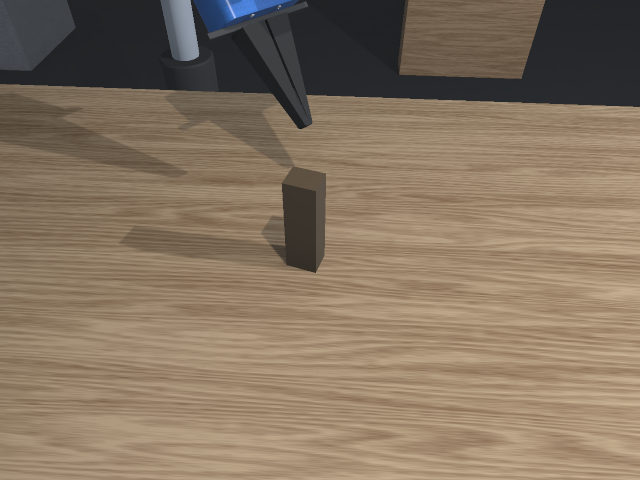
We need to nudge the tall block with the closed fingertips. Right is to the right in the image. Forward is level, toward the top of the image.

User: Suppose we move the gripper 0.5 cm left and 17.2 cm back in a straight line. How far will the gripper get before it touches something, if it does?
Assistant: About 8.5 cm
